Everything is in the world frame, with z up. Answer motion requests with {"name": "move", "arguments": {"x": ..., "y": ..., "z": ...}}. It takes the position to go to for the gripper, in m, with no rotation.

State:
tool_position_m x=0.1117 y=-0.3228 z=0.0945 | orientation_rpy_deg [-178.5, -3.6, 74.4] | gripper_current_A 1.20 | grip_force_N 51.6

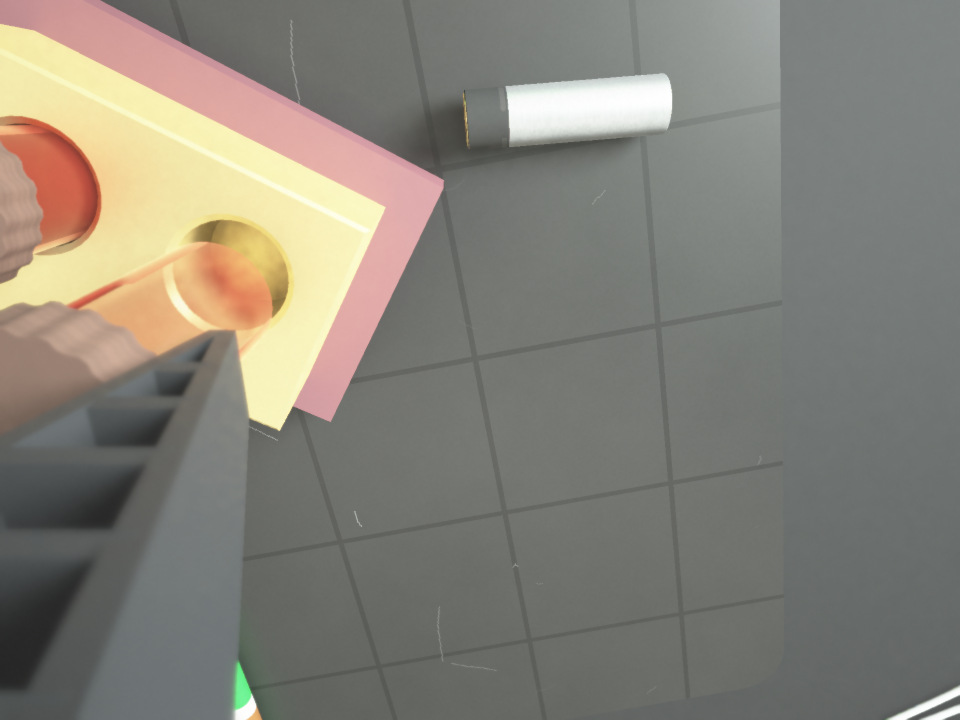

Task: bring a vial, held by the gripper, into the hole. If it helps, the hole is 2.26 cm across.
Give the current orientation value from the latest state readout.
[-178.5, -3.6, 74.4]
